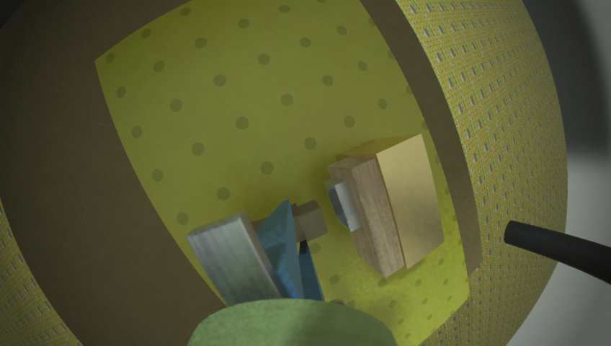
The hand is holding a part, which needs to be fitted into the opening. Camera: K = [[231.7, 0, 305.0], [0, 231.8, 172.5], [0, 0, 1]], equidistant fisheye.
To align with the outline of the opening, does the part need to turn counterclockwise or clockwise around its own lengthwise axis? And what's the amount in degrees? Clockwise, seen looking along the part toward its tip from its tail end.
counterclockwise, 27.8 deg
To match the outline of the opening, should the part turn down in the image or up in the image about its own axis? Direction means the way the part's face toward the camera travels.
up
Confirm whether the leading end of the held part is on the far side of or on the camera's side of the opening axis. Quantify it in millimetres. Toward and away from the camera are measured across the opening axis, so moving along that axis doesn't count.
Can't tell exactly from this view: somewhere between 1.0 mm to the camera's side and 11.0 mm to the far side. I'd look again from closer, or from another side.
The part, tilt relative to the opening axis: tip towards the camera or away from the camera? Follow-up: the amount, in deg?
towards, 5.4 deg
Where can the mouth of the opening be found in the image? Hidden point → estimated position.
[336, 206]
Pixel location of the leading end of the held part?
[320, 214]
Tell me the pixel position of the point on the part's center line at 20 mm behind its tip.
[296, 224]
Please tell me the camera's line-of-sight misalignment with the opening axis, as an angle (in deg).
74.4 deg
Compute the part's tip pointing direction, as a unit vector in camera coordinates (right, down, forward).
[0.92, -0.37, 0.11]
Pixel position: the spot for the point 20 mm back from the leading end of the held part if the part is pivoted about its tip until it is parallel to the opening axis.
[297, 225]
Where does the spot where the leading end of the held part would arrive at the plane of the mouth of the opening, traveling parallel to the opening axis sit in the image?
[335, 207]
